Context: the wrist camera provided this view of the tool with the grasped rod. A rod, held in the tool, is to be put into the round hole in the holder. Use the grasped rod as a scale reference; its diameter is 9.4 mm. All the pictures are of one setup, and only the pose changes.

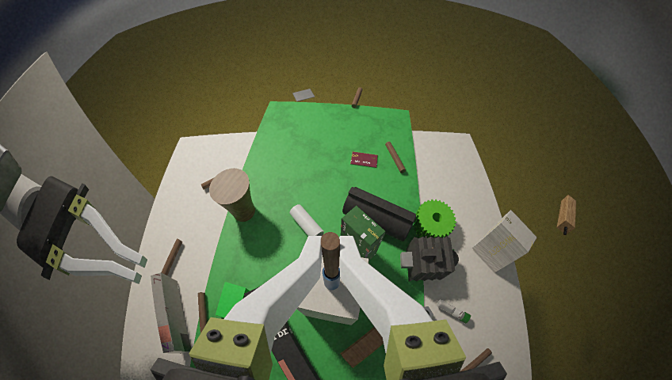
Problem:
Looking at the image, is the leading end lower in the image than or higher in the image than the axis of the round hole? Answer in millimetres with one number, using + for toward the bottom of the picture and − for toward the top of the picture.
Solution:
-0.1
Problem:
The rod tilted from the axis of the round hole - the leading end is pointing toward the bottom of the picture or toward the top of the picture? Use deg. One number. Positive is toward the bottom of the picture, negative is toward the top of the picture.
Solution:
0.0
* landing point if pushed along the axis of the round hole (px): (331, 271)
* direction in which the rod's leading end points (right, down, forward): [0.00, 0.56, 0.83]

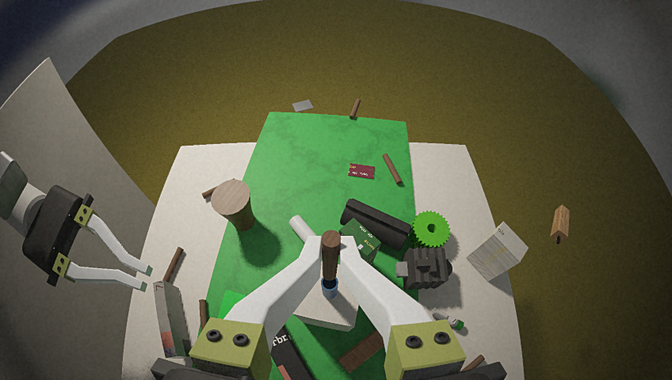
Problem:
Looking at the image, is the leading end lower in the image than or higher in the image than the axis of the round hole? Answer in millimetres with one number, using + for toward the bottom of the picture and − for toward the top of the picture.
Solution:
-1.8
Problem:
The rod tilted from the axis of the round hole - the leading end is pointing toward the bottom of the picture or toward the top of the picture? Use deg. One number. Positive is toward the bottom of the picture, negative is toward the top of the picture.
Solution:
2.4
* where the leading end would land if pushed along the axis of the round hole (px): (329, 280)
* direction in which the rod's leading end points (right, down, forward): [-0.03, 0.61, 0.79]

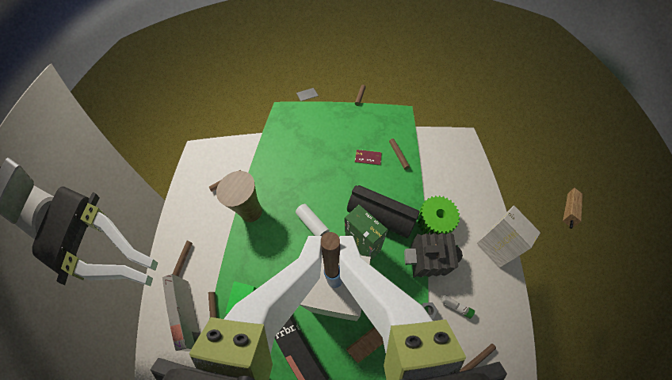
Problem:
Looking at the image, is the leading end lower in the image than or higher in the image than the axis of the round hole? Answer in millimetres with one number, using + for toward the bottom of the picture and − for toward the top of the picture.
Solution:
2.0
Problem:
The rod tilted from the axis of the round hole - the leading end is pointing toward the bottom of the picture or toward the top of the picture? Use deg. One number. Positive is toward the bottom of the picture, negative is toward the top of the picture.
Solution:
1.1
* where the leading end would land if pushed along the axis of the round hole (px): (332, 274)
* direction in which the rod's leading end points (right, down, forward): [0.00, 0.56, 0.83]

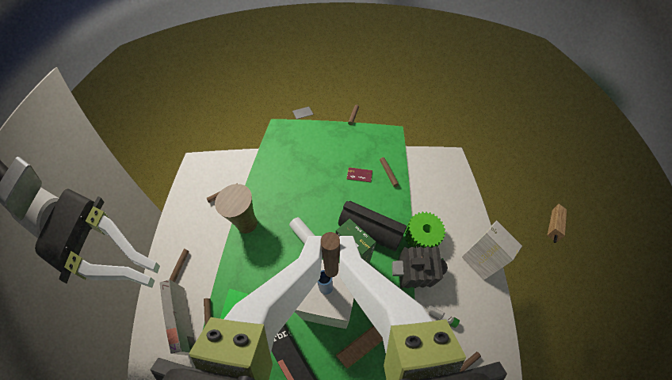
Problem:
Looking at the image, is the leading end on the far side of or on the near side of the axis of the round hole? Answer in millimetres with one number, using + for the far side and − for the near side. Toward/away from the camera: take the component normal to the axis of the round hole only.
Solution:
-4.0
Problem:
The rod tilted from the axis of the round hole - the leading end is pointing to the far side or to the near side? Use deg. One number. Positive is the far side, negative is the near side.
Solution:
2.7
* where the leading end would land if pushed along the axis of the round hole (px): (332, 281)
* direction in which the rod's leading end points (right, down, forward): [0.00, 0.56, 0.83]

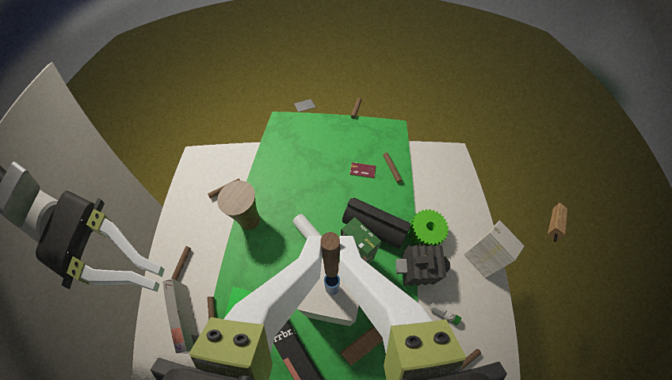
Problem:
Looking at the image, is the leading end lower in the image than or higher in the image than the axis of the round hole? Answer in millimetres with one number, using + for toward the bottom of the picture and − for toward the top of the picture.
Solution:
0.0
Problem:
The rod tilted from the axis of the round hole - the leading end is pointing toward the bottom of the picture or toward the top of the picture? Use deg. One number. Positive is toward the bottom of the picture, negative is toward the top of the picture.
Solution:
0.0
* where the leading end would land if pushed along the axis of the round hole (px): (331, 280)
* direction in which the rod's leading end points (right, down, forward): [0.00, 0.56, 0.83]

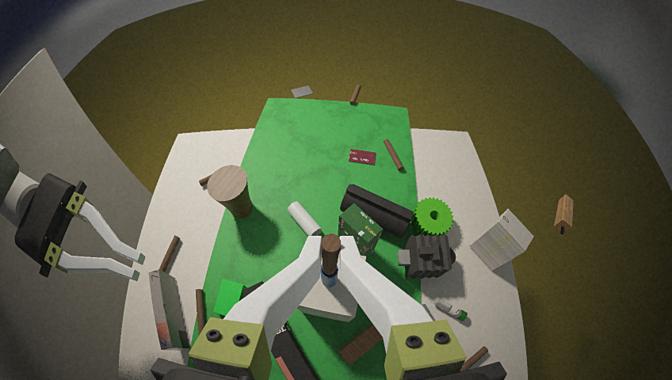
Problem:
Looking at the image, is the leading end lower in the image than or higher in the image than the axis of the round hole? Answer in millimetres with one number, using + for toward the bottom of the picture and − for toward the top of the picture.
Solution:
-0.2
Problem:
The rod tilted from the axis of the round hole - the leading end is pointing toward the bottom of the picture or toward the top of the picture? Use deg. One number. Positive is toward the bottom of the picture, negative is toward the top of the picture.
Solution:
-1.9
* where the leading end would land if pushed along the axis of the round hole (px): (329, 269)
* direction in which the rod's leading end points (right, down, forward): [-0.04, 0.52, 0.86]
